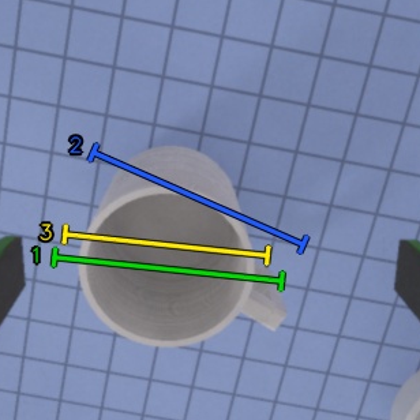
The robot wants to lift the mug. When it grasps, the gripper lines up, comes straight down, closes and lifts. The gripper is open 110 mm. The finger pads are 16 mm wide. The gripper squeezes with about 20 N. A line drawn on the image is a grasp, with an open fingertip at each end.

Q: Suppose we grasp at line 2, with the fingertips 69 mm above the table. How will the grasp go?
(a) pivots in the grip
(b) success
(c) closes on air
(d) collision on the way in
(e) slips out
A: e
